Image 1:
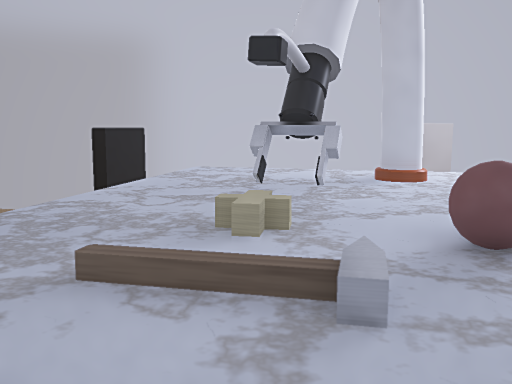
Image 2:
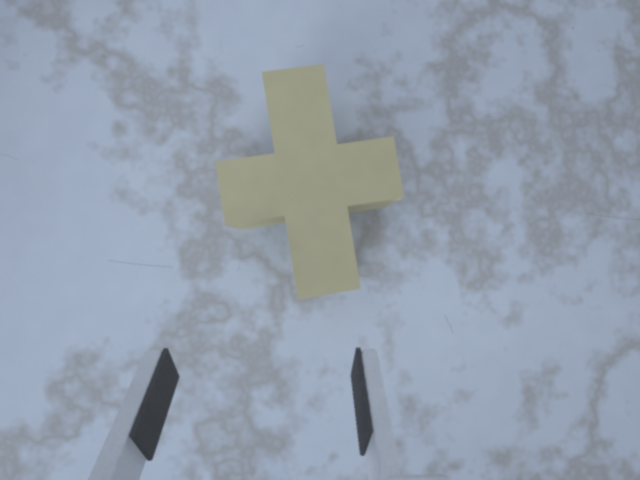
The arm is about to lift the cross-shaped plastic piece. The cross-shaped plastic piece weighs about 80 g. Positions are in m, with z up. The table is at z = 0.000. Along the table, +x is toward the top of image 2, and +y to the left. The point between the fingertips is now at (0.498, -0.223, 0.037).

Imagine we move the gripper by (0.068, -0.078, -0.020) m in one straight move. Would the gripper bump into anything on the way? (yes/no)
yes
